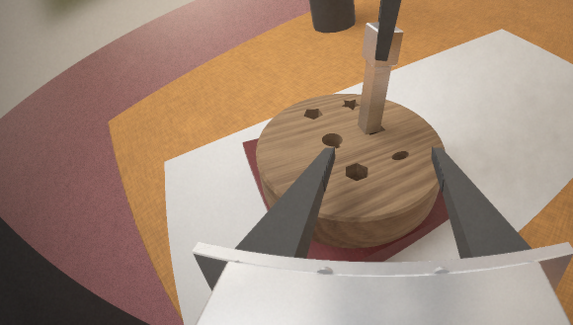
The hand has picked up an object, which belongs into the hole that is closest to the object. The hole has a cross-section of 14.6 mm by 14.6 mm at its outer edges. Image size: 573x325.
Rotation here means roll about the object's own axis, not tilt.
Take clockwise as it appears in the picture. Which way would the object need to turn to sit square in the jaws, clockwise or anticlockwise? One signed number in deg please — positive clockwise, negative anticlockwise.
31

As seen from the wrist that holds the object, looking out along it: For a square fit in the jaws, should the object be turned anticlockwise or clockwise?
Clockwise

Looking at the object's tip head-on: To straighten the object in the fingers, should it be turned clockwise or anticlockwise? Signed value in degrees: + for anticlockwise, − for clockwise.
31

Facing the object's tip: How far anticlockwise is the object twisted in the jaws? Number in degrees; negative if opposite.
-31
